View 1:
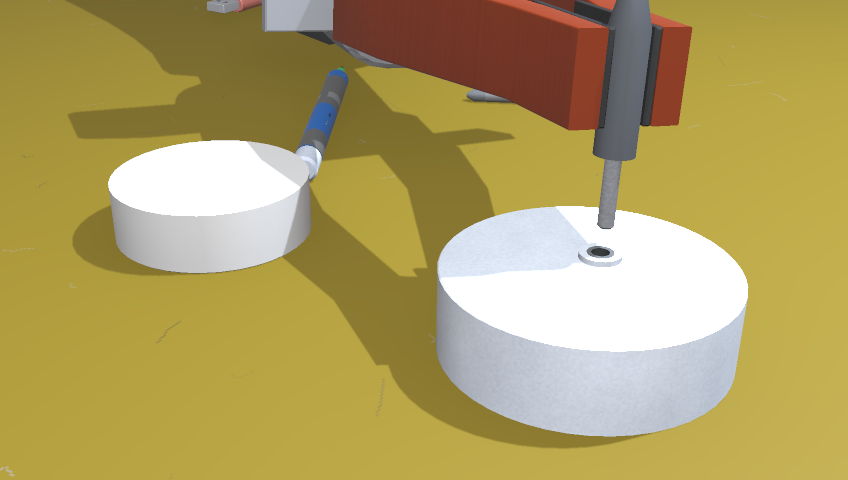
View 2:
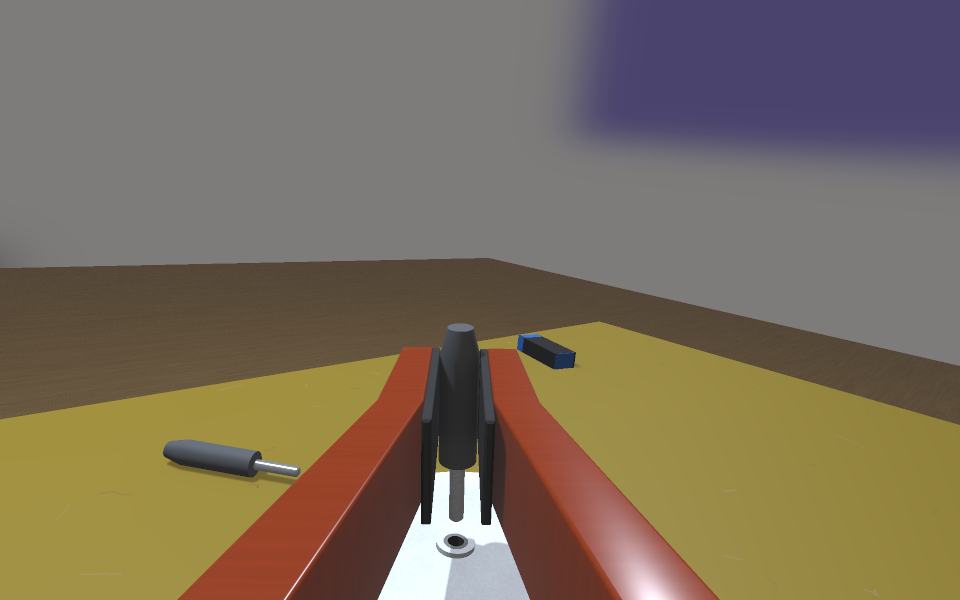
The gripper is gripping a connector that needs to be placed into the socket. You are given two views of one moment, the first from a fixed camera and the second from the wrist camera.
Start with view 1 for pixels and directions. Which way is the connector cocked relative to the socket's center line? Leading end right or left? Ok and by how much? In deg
1 degree left
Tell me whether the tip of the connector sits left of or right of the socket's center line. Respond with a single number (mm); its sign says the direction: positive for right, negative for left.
0.6
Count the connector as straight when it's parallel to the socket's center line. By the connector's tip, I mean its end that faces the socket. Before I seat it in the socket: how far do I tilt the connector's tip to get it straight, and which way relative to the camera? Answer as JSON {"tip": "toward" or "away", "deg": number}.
{"tip": "away", "deg": 5}
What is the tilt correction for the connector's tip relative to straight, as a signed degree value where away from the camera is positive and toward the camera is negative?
+5°
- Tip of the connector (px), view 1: (605, 227)
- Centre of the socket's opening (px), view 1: (600, 252)
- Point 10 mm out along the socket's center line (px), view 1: (604, 214)
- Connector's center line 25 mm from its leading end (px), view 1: (617, 125)
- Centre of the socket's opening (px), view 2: (455, 541)
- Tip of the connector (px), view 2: (456, 518)
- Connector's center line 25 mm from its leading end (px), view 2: (458, 435)
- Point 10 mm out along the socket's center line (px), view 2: (459, 508)
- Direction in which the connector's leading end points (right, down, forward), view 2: [-0.03, 0.96, 0.27]
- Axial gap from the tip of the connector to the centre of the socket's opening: 6.6 mm
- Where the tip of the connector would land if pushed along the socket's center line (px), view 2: (454, 540)
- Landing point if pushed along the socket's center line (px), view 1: (602, 252)
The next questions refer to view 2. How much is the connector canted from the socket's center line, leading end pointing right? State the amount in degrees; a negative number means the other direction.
4
